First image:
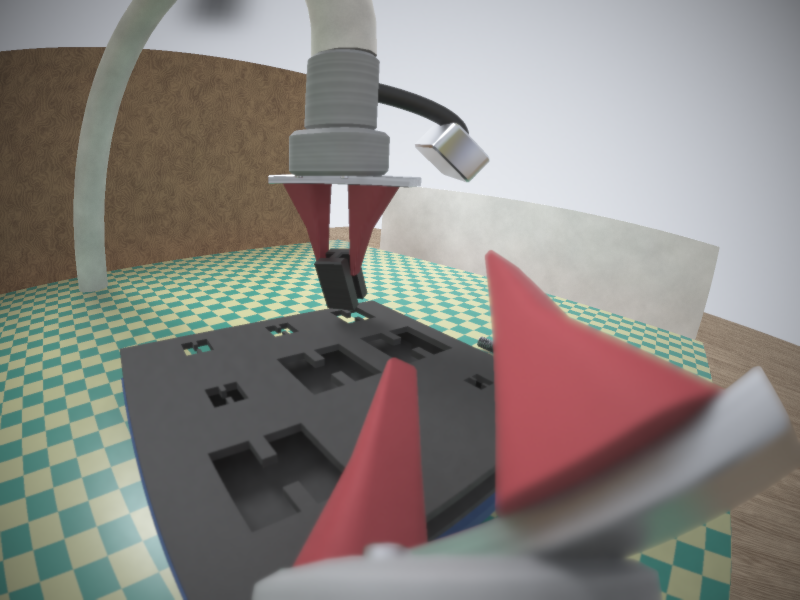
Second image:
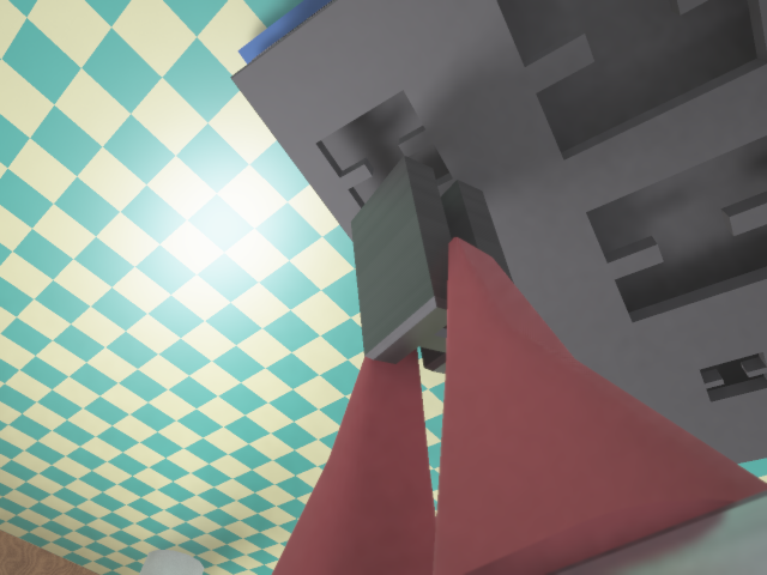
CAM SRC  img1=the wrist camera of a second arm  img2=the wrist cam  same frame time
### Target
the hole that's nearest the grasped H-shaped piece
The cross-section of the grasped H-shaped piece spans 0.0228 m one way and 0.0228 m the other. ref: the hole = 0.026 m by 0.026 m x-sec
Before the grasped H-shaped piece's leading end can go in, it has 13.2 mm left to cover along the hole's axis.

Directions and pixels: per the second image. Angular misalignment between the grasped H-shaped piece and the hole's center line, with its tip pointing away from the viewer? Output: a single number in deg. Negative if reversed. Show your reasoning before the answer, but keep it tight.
Tip at [414, 203]
30 mm back along its center line: [437, 306]
If it were straight, that would be at [410, 277]
The difference has a component of 31.8 px away from the viewer
At about 3.97 px/mm, that's 31.8 / 3.97 = 8.0 mm
Its back end leans asin(8.0 / 30) = 15° that way, so its tip points toward the viewer
Answer: -15
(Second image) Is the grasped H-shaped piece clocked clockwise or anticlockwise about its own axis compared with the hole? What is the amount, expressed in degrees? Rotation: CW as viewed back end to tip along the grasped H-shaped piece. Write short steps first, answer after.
Across its tip, its midline runs from [379, 188] to [447, 216]
Matched to the hole, that would run from [393, 177] to [433, 225]
So it's rolled about 26° anticlockwise
Answer: Anticlockwise, 26°
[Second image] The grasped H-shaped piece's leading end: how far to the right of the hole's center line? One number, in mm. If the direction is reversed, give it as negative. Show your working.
Tip at [414, 203], hole at [384, 161]
Gap along the axis ≈ 13.2 mm
Pushed straight in, it lands at [416, 179]
Its miss has a component of 33.2 px to the right
Scale that way ≈ 3.84 px/mm
Offset = 33.2 / 3.84 = 8.6 mm
Answer: 8.6
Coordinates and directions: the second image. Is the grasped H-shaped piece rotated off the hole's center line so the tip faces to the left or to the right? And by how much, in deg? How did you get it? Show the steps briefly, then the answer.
Tip at [414, 203]
30 mm back along its center line: [437, 306]
If it were straight, that would be at [410, 277]
The difference has a component of 32.6 px to the right
At about 5.05 px/mm, that's 32.6 / 5.05 = 6.5 mm
Its back end leans asin(6.5 / 30) = 13° that way, so its tip points to the left
Answer: Left, 13°
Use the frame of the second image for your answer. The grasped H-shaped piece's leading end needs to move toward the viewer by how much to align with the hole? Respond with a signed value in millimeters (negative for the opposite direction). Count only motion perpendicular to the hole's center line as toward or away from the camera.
4.0
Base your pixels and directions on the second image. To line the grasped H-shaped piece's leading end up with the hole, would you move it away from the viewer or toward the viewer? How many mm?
Toward, 4.0 mm
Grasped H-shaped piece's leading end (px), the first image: [348, 301]
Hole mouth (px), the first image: [352, 314]
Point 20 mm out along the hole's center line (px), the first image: [354, 290]
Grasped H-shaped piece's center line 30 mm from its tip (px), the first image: [338, 266]
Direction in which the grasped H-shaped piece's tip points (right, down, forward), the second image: [-0.10, -0.80, 0.59]
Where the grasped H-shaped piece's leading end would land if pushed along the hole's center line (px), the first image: [347, 318]
